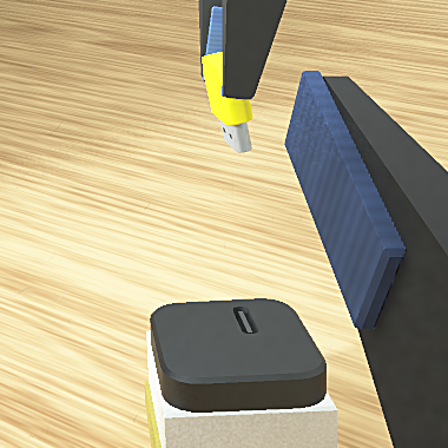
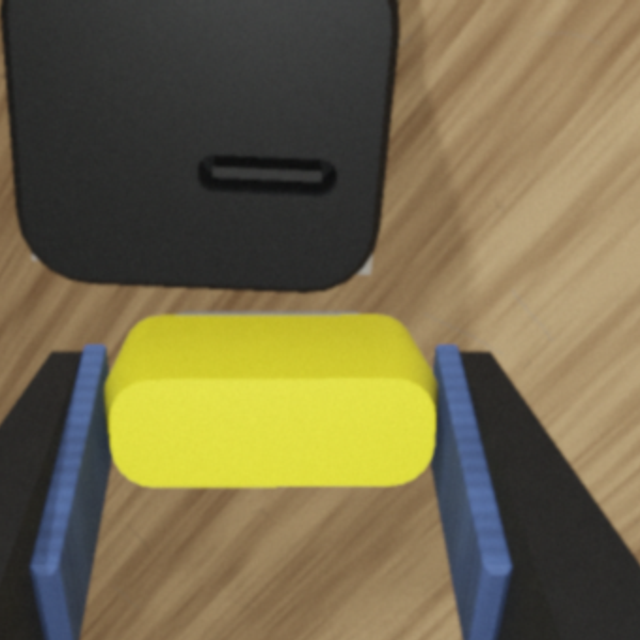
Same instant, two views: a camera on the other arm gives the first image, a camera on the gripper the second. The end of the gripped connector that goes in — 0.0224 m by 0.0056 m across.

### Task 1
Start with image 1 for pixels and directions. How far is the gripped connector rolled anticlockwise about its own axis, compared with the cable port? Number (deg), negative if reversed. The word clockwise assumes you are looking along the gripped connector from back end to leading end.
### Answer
3
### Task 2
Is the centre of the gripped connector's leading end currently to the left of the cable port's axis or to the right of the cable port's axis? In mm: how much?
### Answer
Left, 2 mm
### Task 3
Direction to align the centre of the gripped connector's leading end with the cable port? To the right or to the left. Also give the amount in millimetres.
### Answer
Right, 2 mm
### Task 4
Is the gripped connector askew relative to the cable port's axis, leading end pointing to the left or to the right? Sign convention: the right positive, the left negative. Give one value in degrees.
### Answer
10
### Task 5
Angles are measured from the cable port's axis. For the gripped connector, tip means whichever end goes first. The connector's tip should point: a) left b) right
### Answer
a
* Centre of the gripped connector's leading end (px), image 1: (238, 144)
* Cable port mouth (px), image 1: (245, 319)
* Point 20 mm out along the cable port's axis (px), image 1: (244, 270)
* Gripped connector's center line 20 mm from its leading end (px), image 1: (226, 91)
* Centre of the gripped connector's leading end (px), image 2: (267, 336)
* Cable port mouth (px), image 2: (267, 175)
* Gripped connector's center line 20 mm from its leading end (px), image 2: (270, 390)
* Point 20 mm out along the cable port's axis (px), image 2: (266, 213)
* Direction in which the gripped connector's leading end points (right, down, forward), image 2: [-0.02, -0.34, 0.94]
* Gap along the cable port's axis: 68 mm
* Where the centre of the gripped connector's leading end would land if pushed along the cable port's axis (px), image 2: (268, 165)
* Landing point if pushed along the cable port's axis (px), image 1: (240, 319)
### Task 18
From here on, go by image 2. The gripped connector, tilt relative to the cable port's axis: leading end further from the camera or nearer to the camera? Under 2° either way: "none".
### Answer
Further
